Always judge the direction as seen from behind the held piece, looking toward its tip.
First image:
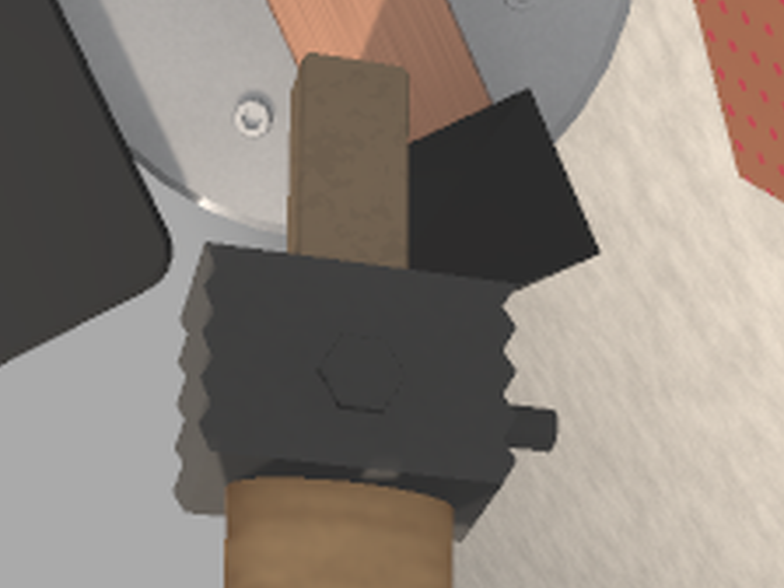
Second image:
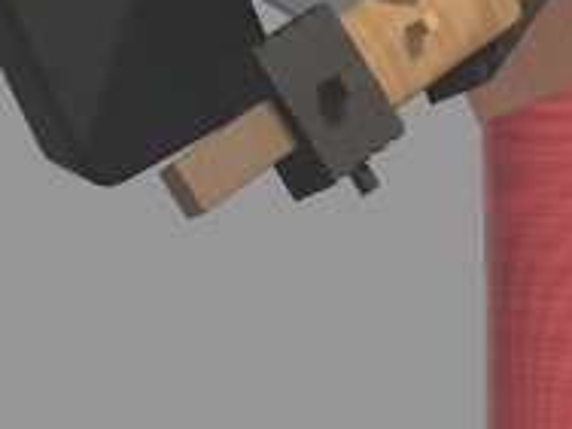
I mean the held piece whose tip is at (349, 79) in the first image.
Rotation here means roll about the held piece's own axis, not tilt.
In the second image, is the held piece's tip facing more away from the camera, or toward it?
toward
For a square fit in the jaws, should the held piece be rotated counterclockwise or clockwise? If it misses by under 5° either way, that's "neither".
counterclockwise
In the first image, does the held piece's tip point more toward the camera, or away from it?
away
